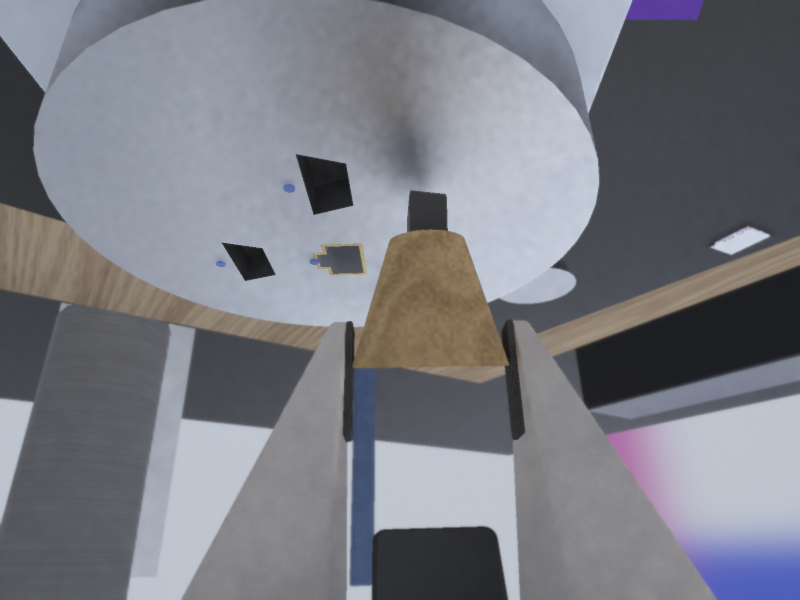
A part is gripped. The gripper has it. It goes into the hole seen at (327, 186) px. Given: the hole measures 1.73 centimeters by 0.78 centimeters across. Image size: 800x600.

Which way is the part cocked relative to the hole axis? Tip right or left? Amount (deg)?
1 degree left
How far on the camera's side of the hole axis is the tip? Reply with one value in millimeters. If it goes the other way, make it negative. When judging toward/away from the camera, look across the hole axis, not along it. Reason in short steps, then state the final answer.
Tip at [425, 203], hole at [327, 186]
Gap along the axis ≈ 4.6 mm
Pushed straight in, it lands at [425, 181]
Its miss has a component of 6.5 px towards the camera
Scale that way ≈ 3.56 px/mm
Offset = 6.5 / 3.56 = 1.8 mm
Answer: 1.8
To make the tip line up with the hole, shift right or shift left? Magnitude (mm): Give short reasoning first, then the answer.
Tip at [425, 203], hole at [327, 186]
Gap along the axis ≈ 4.6 mm
Pushed straight in, it lands at [425, 181]
Its miss has a component of 97.3 px right
Scale that way ≈ 5.78 px/mm
Offset = 97.3 / 5.78 = 16.8 mm
Answer: 16.8 mm left
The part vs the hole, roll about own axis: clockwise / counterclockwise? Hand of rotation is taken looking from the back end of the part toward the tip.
Clockwise
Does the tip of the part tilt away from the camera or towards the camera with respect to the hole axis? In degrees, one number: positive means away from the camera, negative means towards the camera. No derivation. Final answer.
-18
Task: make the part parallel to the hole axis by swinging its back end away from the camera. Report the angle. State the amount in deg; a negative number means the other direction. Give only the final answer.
-18
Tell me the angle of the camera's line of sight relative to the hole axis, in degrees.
53
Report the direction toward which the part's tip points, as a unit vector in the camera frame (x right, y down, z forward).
[-0.02, -0.99, 0.12]
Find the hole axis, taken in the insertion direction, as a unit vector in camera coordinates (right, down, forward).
[-0.01, -0.91, 0.42]
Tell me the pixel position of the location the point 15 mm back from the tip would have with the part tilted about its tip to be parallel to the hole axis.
[429, 282]
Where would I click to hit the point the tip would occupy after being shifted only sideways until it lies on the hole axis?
[326, 208]
